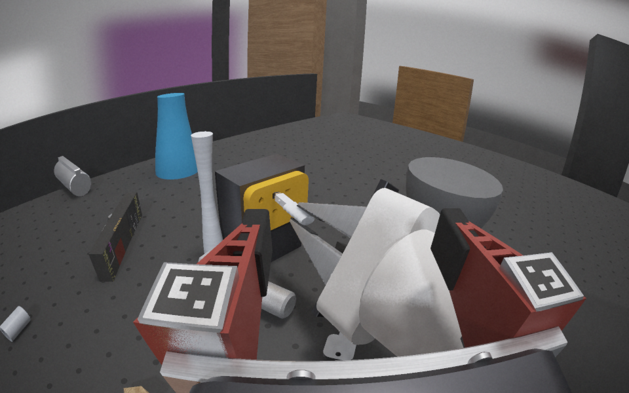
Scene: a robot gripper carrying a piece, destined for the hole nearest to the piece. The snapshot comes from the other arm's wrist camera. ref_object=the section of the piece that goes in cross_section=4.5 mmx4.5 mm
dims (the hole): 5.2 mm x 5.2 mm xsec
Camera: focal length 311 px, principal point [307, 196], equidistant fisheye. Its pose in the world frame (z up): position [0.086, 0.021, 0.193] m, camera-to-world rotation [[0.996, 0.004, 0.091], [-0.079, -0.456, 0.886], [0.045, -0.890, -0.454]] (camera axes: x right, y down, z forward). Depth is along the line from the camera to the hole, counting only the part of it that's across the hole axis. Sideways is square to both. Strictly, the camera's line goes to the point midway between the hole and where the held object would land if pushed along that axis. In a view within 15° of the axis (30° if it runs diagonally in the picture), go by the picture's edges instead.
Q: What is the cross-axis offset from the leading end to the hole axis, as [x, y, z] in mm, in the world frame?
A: [0.9, 0.7, -2.6]
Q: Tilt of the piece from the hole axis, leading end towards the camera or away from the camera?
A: Away
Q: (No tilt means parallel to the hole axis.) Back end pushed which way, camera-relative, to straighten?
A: Away from the camera.
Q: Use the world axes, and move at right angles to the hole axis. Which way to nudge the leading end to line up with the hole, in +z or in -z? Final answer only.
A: -z
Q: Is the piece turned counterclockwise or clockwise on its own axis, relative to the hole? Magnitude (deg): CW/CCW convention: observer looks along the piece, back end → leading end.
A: Can't tell exactly from this view: probably between 37° clockwise and 25° counterclockwise. A closer look or another angle would help.
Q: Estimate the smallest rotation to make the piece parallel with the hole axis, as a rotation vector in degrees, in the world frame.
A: [-1, -1, 9]
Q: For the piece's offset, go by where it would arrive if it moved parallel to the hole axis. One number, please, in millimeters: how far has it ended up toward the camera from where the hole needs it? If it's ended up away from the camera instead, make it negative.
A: +2.5 mm
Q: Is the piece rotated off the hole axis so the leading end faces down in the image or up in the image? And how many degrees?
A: 7° up
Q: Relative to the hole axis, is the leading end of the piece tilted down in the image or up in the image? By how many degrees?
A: 7° up
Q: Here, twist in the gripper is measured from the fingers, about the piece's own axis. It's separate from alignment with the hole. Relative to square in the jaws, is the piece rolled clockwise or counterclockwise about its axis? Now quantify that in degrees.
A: Can't tell exactly from this view: probably between 7° clockwise and 54° counterclockwise. I'd look again from closer, or from another side.
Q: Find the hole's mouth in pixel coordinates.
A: [275, 195]
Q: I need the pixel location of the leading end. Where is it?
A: [274, 193]
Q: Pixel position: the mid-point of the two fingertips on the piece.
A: [296, 212]
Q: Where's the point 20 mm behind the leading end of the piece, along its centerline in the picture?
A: [287, 203]
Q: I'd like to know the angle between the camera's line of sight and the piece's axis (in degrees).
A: 40
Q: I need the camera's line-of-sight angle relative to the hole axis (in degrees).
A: 46
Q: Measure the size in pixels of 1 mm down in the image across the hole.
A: 1.2
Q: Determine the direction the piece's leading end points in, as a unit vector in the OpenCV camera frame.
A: [-0.58, -0.42, 0.70]
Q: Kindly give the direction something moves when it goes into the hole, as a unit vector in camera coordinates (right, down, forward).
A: [-0.70, -0.35, 0.62]
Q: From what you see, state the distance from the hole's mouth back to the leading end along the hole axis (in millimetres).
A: 0.8
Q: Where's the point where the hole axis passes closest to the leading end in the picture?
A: [275, 195]
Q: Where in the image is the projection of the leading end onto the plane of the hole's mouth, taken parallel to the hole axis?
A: [274, 192]
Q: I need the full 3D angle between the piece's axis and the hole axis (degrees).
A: 10
